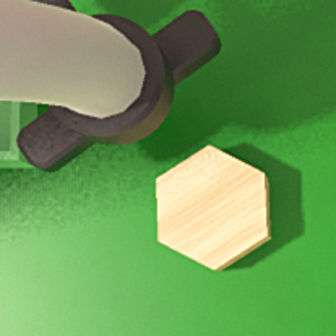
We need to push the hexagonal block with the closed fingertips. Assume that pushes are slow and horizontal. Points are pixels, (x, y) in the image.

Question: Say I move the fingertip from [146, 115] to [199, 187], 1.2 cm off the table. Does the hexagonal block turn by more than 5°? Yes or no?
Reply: No
